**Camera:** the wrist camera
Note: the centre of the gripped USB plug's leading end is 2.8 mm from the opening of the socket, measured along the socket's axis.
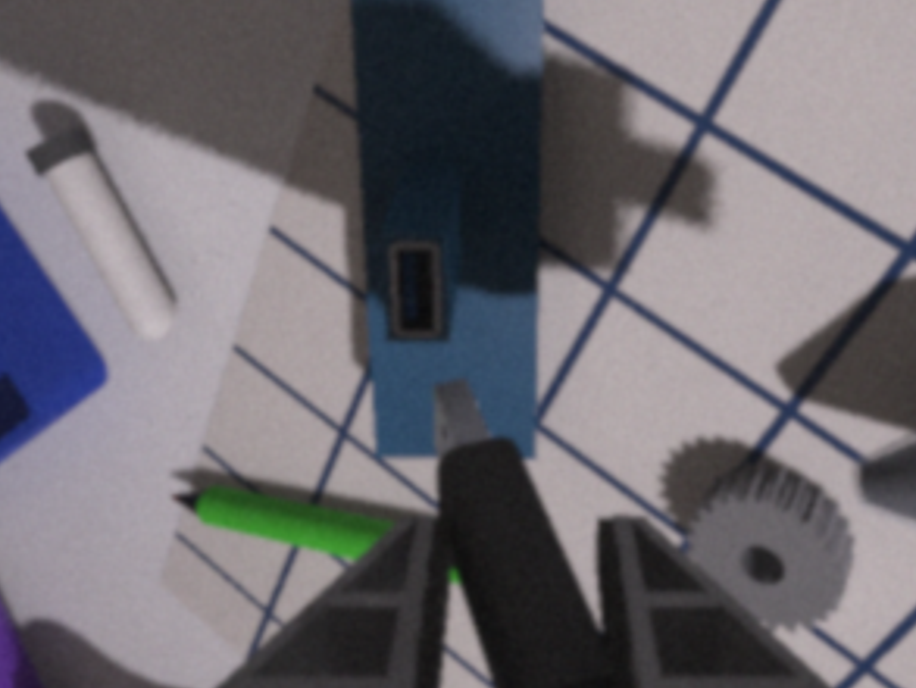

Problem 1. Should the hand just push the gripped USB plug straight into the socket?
No. Swing the gripped USB plug's rear end 21 degrees to the left and 7 degrees toward the viewer, pivoting on its tip. Shift the gripped USB plug 7.0 mm to the left and 16.1 mm toward the viewer. Then push it straight in.
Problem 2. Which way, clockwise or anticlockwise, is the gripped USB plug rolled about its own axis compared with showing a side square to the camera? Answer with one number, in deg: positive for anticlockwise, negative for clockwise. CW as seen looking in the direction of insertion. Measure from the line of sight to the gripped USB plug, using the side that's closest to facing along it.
-15
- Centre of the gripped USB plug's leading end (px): (449, 413)
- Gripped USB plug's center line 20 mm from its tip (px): (495, 530)
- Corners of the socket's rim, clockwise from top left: (395, 247), (432, 248), (435, 331), (399, 331)
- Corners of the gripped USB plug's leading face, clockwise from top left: (432, 383), (466, 376), (466, 441), (434, 448)
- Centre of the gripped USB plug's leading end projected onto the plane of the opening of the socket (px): (451, 401)
